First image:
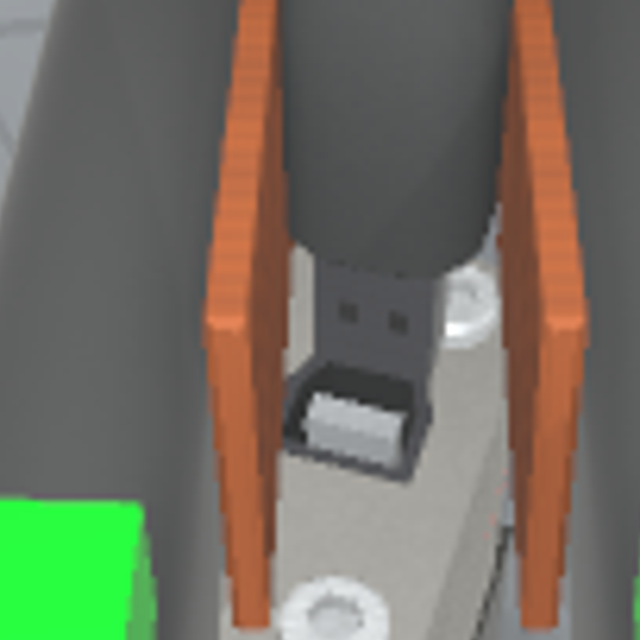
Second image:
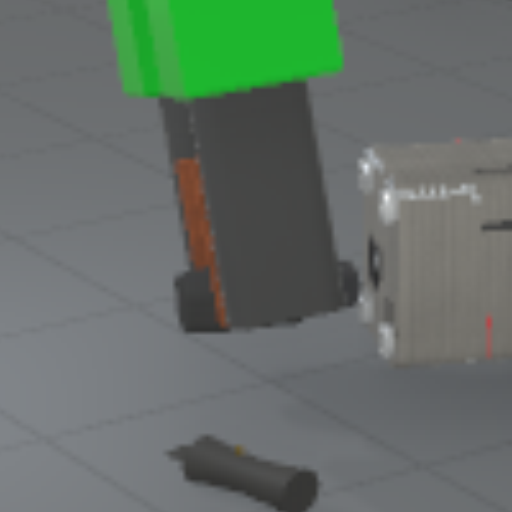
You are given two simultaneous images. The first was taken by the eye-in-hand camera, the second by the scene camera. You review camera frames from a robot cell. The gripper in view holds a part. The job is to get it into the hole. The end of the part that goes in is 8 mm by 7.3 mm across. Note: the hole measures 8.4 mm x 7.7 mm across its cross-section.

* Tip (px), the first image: x=385, y=335
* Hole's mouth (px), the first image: x=354, y=409
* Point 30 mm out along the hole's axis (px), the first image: x=363, y=91
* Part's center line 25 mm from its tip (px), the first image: x=396, y=54
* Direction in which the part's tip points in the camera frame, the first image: [-0.03, 0.81, 0.59]
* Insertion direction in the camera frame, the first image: [-0.03, 0.78, 0.62]
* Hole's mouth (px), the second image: x=374, y=264
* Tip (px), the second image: x=355, y=283
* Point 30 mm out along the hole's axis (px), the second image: x=227, y=275
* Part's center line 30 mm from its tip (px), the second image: x=208, y=300
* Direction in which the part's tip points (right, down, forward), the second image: [0.97, -0.11, 0.23]
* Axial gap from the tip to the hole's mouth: 3.7 mm
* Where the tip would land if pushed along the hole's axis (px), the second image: x=373, y=282
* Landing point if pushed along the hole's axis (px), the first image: x=384, y=368
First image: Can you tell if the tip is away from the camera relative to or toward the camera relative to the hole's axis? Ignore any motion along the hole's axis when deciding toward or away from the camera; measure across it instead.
Away
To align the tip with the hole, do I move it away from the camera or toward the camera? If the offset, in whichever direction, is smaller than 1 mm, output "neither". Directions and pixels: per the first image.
Toward
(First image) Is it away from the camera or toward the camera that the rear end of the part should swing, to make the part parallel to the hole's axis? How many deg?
Toward, 2°
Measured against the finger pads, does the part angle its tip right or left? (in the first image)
Left
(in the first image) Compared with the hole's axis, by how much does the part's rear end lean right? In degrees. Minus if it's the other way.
0
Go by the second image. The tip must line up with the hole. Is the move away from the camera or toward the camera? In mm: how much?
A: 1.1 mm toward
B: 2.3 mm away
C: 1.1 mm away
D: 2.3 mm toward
D
